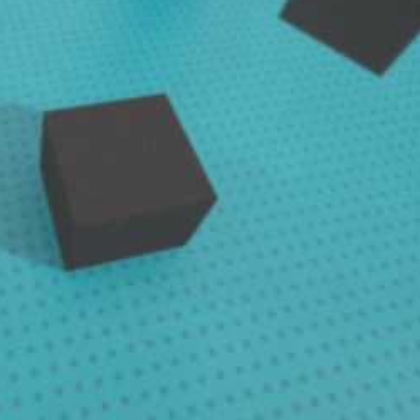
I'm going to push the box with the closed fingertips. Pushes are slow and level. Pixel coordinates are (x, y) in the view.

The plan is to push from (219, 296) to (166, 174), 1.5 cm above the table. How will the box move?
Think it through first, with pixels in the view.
In the view, it goes mostly up.
The center of mass is at (116, 180). Projected to the push's height, it's at (112, 191).
The push's line passes right of the center of mass.
Pushing up, right of the center of mass, turns it counterclockwise.
Answer: It slides, and turns counterclockwise by about 45° (seen from above).
